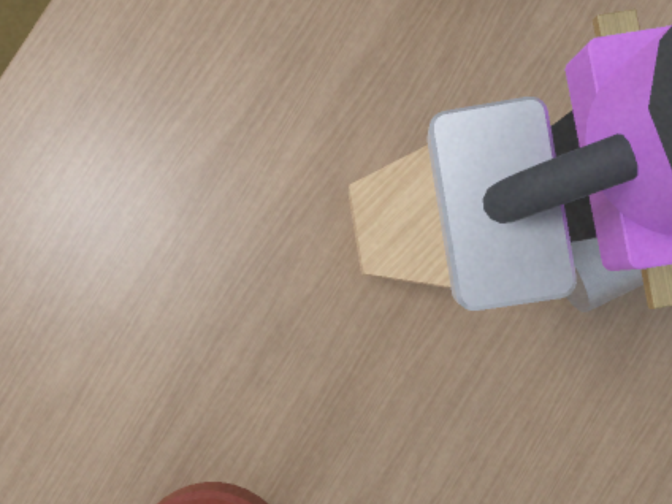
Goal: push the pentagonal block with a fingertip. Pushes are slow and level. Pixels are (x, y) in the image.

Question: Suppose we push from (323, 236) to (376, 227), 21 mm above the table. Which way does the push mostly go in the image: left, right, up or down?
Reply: right

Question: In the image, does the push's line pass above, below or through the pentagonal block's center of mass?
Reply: Through it

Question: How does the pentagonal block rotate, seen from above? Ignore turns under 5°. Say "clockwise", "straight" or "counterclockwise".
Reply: straight
